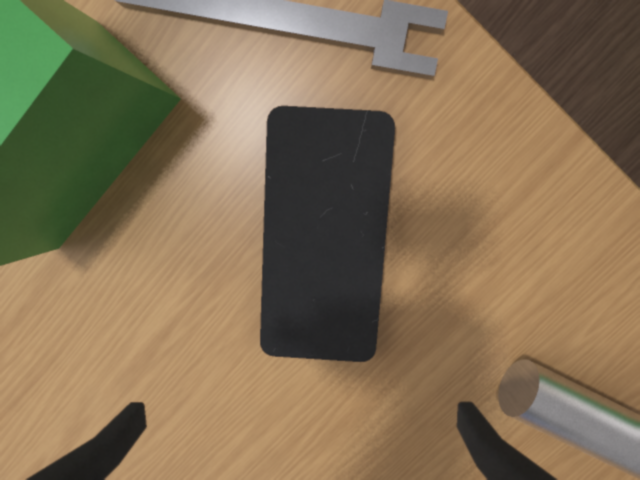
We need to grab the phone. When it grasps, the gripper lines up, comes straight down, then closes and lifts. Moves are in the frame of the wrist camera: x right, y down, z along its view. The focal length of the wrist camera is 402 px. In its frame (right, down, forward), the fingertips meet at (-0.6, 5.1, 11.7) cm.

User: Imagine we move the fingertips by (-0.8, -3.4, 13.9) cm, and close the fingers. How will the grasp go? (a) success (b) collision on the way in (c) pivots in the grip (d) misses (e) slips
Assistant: b

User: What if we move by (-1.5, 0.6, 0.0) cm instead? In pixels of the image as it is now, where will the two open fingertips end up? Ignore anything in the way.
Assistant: (95, 435) and (405, 436)

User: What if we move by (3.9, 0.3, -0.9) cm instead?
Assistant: (273, 440) and (614, 440)

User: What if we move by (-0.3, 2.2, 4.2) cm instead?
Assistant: (183, 424) and (412, 424)

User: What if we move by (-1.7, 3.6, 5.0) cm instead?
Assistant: (155, 448) and (373, 449)

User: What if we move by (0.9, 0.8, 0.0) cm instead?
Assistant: (175, 443) and (487, 444)

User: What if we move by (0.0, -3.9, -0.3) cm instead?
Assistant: (142, 285) and (461, 282)

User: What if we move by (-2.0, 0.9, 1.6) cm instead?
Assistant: (107, 422) and (380, 422)
